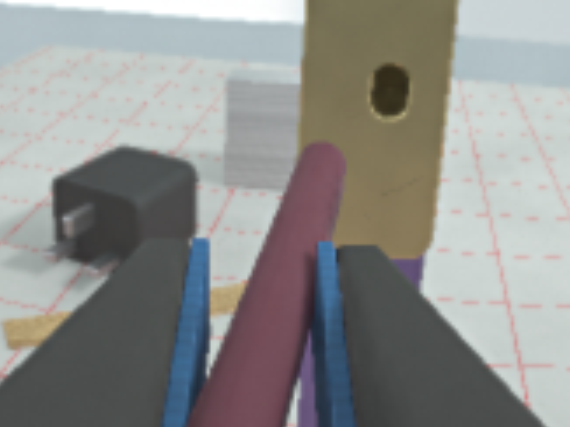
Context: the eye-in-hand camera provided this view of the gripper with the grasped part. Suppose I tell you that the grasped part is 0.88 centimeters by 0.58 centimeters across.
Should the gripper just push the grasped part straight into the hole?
Not yet. Move the grasped part 7.0 mm right. Then guide it straight in.
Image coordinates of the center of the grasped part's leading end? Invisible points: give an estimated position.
(321, 175)
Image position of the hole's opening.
(389, 92)
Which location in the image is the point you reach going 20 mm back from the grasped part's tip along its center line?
(296, 251)
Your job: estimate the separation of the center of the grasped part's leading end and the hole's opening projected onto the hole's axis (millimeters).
41.4
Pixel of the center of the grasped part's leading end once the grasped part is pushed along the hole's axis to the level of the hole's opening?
(349, 84)
